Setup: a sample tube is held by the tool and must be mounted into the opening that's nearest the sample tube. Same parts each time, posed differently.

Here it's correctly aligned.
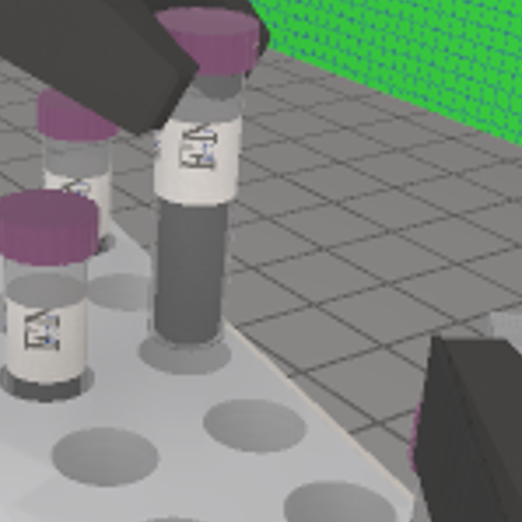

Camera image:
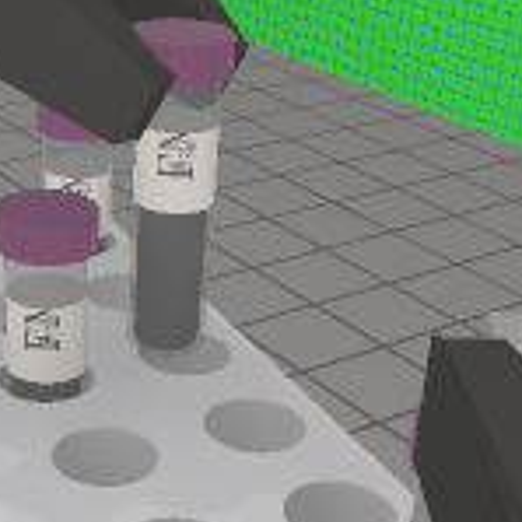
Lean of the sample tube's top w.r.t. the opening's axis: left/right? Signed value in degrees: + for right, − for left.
0
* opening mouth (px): (184, 352)
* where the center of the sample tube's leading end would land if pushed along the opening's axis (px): (165, 345)
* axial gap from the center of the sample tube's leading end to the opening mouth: 1.3 mm

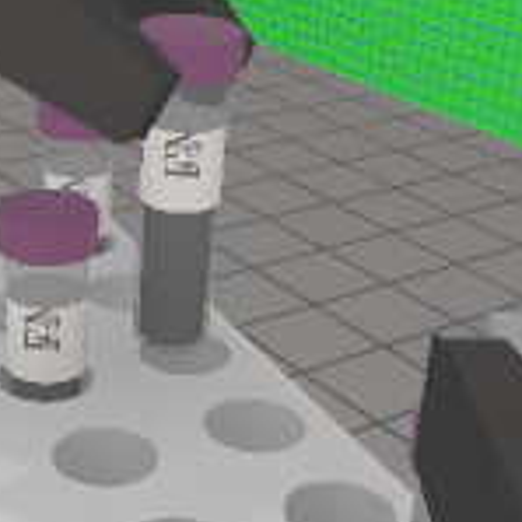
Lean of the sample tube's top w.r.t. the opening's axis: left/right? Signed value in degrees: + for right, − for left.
0
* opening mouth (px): (184, 352)
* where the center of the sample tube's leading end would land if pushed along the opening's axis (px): (169, 347)
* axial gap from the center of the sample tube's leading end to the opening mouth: 2.6 mm

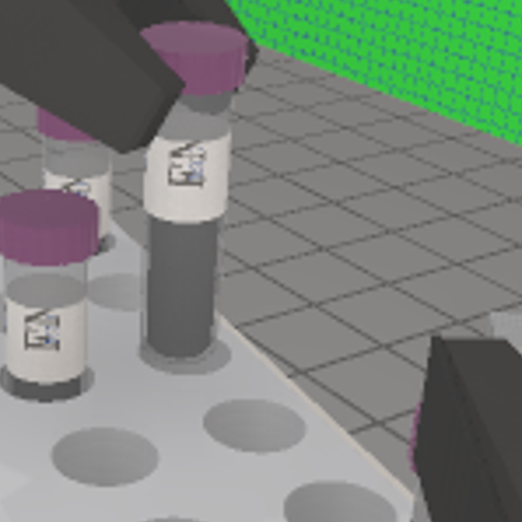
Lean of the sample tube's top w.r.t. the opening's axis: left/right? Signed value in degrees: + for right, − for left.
-1
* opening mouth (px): (184, 352)
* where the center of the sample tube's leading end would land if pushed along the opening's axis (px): (178, 355)
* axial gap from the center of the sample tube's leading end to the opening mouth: 2.1 mm

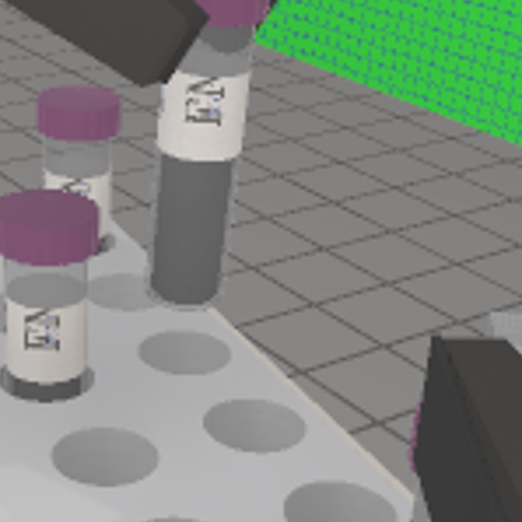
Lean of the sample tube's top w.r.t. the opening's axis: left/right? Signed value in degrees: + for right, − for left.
2
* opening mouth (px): (184, 352)
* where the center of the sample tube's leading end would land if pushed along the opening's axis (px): (179, 355)
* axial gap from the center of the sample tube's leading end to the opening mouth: 14.2 mm
